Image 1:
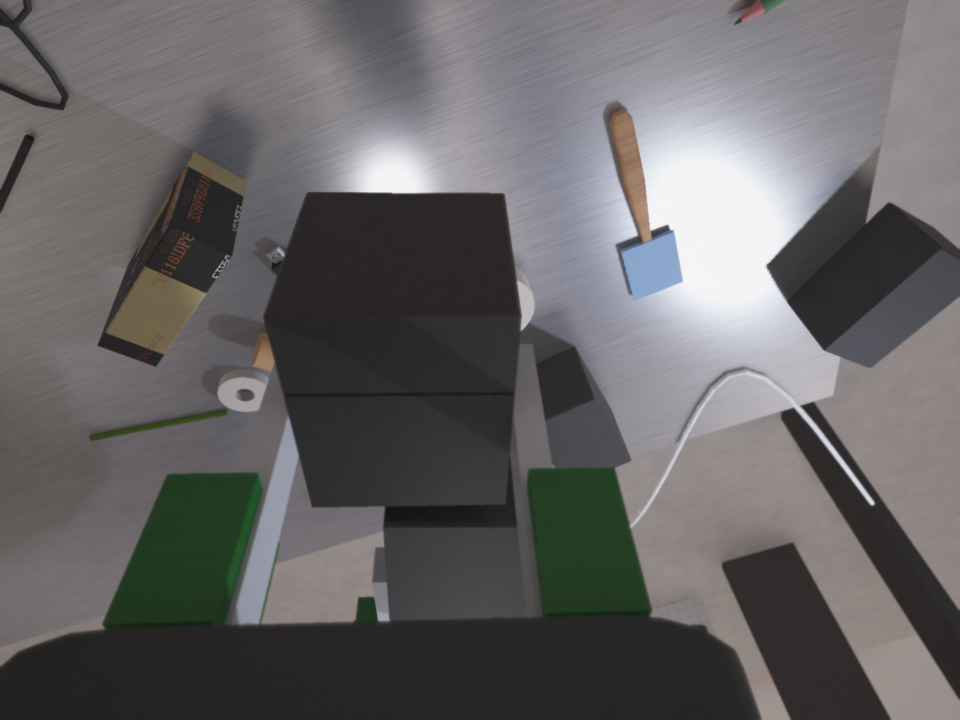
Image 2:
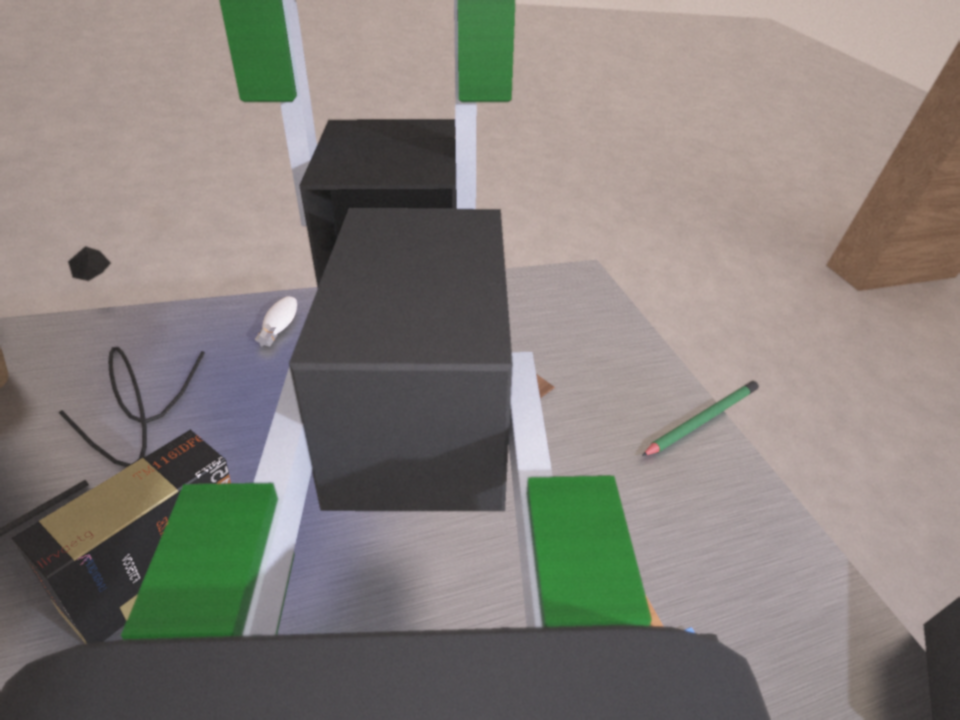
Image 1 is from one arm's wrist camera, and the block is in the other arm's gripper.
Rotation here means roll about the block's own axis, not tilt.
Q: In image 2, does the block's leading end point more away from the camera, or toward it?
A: Away
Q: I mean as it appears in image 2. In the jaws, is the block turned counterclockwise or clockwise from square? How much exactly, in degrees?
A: 0°
